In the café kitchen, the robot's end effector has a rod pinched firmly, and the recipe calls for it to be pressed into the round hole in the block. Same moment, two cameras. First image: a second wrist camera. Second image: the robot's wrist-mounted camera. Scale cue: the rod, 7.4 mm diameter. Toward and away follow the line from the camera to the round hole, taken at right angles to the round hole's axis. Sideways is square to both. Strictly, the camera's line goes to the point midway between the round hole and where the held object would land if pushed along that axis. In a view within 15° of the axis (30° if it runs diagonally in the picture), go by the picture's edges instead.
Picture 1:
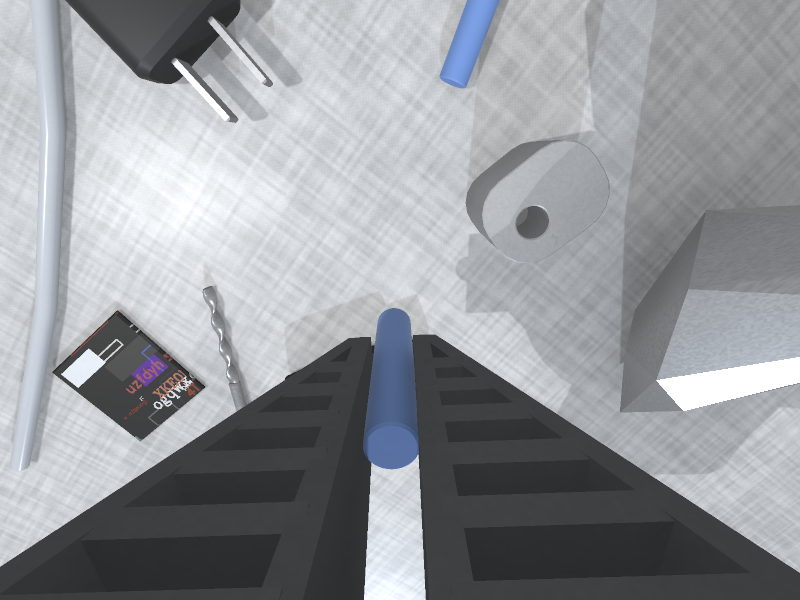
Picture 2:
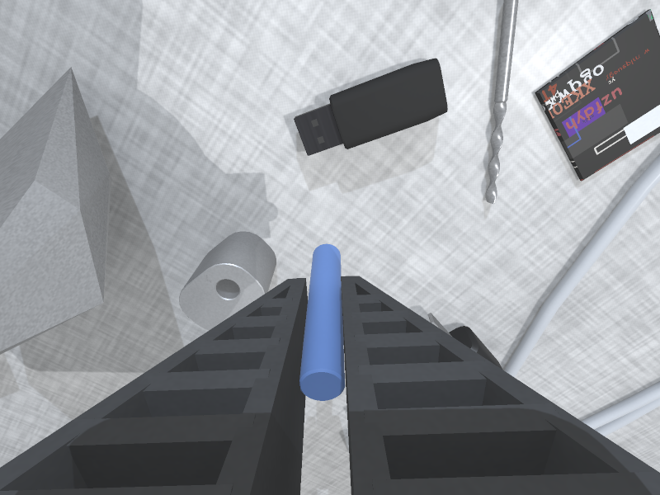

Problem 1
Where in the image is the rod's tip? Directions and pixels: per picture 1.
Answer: (394, 323)
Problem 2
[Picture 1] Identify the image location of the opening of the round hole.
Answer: (532, 222)
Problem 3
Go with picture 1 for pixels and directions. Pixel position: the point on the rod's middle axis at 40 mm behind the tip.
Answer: (391, 436)
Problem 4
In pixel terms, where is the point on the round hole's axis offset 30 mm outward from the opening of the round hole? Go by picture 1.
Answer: (588, 251)
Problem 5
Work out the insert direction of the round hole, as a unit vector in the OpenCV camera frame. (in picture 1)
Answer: [-0.02, -0.34, 0.94]
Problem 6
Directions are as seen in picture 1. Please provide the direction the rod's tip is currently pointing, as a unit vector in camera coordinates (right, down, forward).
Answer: [-0.01, -0.33, 0.95]
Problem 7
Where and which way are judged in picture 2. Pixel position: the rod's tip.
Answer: (326, 255)
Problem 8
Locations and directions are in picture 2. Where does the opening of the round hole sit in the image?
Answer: (227, 289)
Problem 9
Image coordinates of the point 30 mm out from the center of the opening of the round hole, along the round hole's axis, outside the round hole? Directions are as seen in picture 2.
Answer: (193, 358)
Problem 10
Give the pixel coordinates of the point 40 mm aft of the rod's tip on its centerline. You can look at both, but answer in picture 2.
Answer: (322, 375)
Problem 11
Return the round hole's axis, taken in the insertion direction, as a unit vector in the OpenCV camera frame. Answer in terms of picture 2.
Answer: [0.02, -0.47, 0.88]
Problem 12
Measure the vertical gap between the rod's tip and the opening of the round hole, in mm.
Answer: 12.5 mm
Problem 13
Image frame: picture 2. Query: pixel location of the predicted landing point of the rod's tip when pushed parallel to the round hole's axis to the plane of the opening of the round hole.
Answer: (327, 235)
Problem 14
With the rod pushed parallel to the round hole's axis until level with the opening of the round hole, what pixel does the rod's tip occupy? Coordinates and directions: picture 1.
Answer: (393, 303)
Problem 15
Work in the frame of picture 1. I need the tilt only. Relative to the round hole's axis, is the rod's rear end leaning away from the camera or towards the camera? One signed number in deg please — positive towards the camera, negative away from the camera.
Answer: +1
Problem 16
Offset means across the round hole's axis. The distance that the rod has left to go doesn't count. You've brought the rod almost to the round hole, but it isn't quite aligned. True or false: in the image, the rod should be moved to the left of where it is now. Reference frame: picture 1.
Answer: False
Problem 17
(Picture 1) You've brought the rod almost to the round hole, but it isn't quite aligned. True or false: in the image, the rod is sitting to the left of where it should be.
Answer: True
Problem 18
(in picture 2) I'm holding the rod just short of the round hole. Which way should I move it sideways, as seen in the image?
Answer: Left.
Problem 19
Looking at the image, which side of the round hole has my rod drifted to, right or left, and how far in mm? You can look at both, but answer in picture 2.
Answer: Right, 24.6 mm
